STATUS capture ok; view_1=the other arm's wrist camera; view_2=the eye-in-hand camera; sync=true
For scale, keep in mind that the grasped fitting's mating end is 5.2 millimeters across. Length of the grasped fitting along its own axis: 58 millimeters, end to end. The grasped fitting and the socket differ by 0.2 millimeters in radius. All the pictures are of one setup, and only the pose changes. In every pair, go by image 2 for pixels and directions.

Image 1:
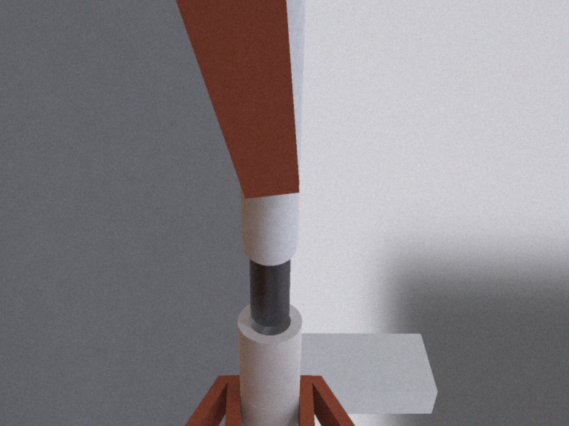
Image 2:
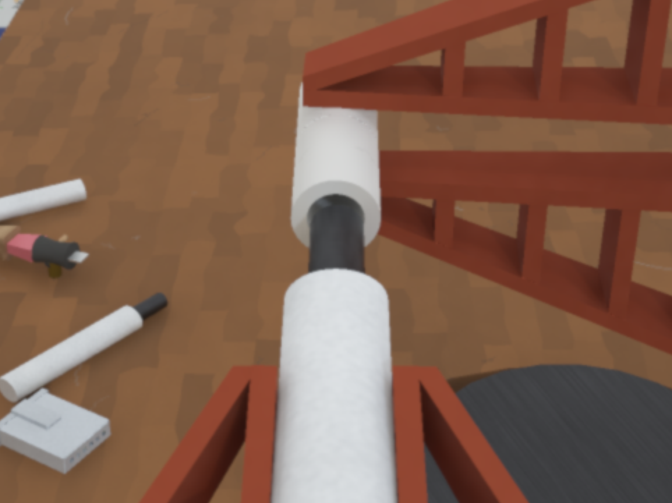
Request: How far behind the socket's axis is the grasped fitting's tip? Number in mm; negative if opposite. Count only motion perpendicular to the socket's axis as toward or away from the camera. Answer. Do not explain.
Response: 0.0
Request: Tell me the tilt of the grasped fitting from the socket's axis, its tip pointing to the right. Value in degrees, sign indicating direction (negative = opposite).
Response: 0
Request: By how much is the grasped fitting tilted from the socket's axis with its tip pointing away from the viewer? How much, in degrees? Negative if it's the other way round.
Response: 0
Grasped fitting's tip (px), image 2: (337, 226)
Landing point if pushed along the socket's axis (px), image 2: (337, 218)

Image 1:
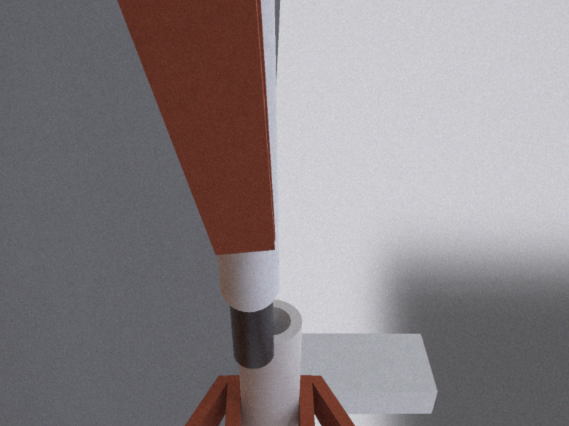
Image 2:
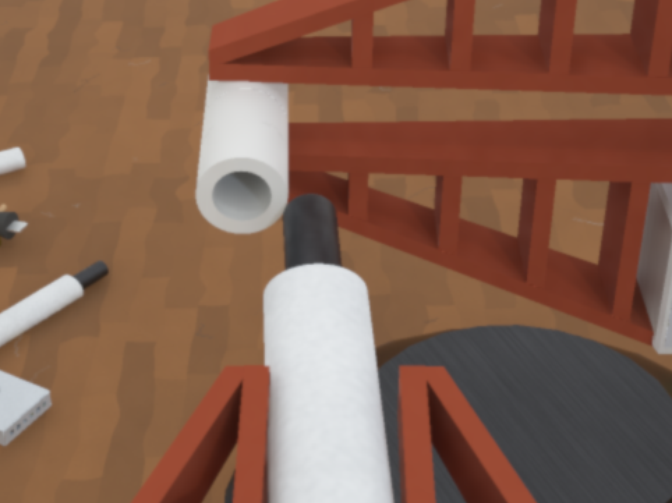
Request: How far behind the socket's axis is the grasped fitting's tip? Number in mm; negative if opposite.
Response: 1.9
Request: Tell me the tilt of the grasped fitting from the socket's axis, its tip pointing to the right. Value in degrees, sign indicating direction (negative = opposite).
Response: -2
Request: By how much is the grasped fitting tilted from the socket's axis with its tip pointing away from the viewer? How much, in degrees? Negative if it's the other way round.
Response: -1
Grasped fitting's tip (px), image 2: (309, 214)
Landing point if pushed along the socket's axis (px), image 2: (309, 213)

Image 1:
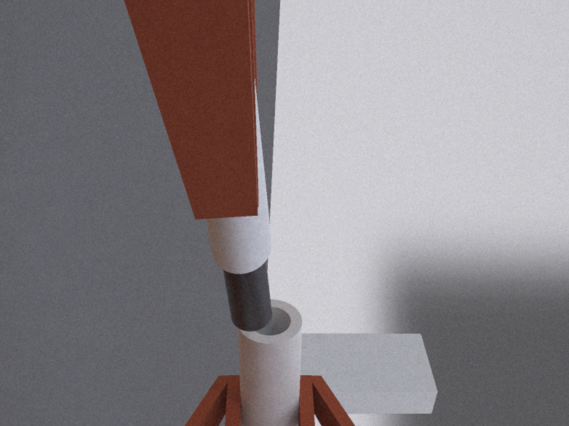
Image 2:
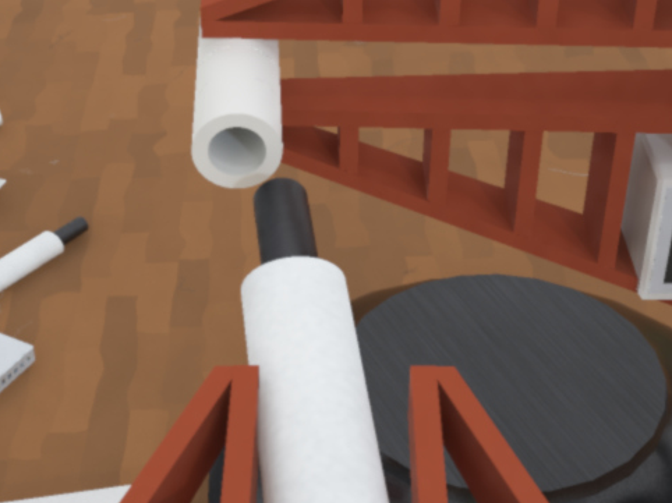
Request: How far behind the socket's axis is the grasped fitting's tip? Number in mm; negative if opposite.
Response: 2.3
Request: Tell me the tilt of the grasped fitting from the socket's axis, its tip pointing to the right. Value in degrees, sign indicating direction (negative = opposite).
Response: -5
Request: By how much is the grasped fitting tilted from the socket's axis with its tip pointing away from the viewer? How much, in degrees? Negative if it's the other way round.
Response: -4
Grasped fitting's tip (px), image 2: (279, 197)
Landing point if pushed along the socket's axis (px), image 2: (279, 170)

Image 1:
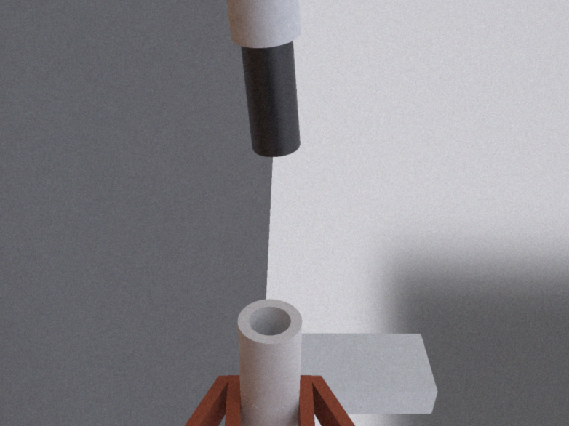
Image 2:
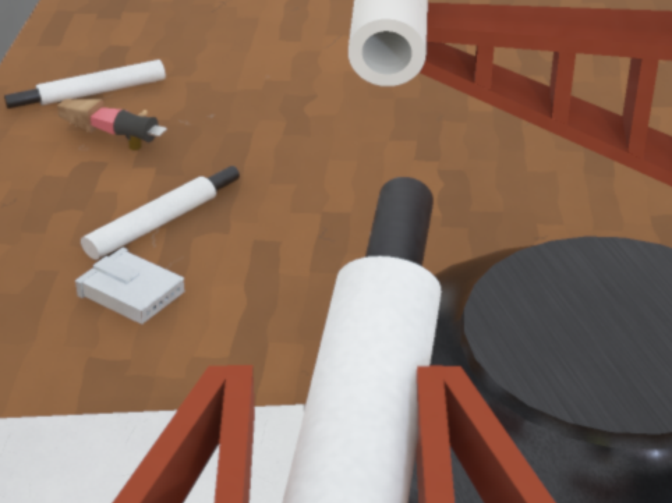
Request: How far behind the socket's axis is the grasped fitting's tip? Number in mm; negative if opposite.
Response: -0.7
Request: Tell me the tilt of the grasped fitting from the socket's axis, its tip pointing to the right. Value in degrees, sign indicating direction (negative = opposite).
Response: 6
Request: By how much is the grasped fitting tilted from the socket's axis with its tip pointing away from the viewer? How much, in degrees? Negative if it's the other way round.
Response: -5
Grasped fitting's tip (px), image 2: (406, 196)
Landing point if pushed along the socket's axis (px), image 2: (413, 48)

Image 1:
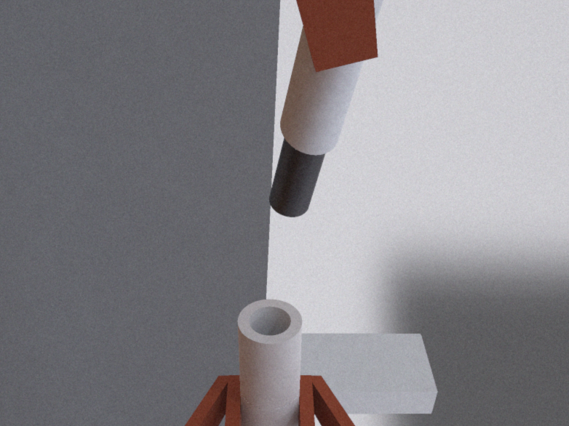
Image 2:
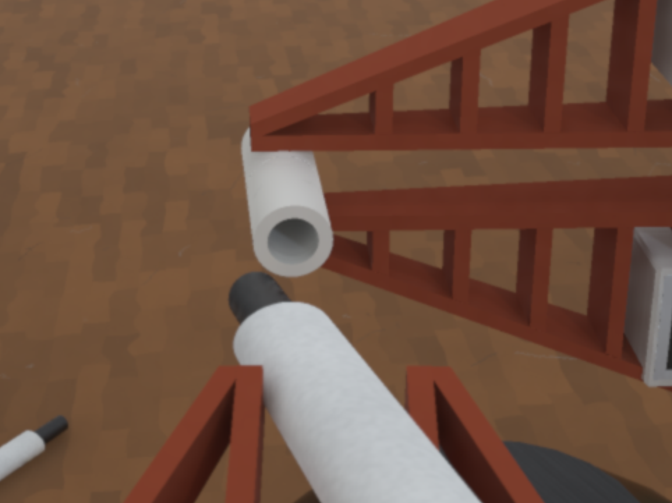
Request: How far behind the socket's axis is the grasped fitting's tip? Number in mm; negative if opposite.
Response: -3.0
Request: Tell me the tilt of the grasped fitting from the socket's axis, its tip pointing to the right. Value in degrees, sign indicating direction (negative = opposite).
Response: -11
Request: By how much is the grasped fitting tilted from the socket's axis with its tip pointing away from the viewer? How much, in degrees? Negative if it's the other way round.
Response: 9
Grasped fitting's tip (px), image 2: (253, 296)
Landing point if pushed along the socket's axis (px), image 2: (245, 224)

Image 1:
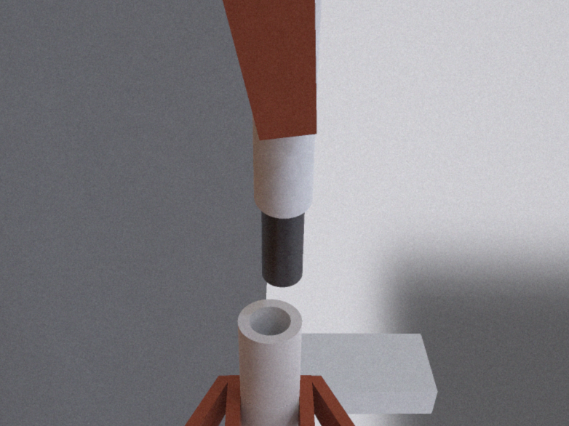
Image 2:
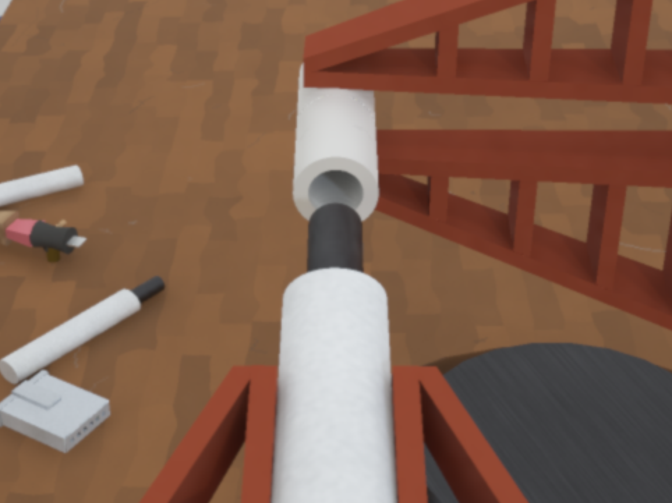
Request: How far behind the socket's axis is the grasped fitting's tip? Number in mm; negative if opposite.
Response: -1.6
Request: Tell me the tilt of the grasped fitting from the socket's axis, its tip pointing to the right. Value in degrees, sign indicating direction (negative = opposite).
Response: 0
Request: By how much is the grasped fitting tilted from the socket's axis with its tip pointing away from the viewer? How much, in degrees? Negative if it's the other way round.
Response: 0
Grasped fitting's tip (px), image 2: (335, 224)
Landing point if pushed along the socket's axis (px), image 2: (335, 180)
